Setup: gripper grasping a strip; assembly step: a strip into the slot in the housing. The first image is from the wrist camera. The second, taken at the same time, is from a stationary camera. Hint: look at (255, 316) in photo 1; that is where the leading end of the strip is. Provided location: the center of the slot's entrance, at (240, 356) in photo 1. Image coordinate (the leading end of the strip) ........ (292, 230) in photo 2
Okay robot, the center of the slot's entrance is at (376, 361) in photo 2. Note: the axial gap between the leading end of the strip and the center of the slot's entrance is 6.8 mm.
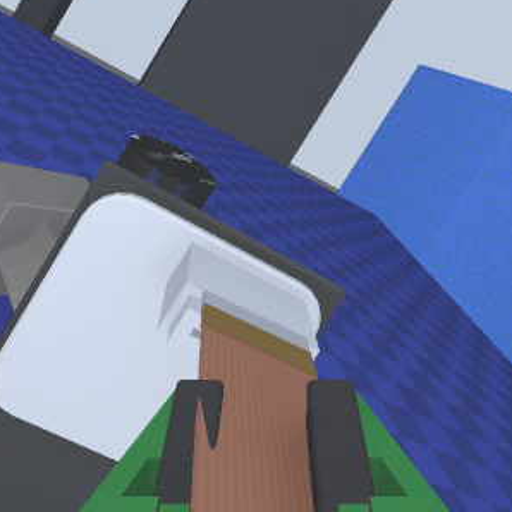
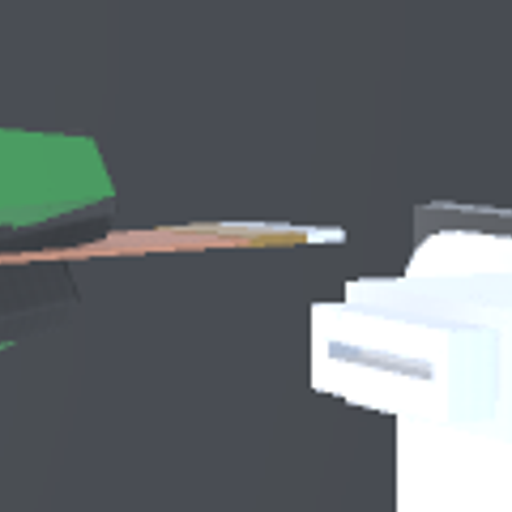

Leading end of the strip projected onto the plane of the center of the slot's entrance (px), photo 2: (354, 227)
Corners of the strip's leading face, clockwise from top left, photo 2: (243, 221), (344, 229), (344, 240), (243, 231)
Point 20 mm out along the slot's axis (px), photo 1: (245, 438)
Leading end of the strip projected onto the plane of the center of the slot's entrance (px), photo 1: (253, 296)
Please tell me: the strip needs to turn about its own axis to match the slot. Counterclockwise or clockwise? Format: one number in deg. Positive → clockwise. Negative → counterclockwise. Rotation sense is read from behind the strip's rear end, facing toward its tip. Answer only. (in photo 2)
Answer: 1
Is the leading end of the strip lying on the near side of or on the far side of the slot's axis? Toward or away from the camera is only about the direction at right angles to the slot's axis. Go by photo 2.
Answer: Far side
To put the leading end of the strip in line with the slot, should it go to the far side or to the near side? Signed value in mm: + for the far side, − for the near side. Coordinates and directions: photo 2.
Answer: -3.4
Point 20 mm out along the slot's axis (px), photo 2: (189, 373)
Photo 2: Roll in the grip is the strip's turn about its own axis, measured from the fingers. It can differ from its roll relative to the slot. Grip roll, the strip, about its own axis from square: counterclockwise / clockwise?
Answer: Clockwise
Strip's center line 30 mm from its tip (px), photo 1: (273, 460)
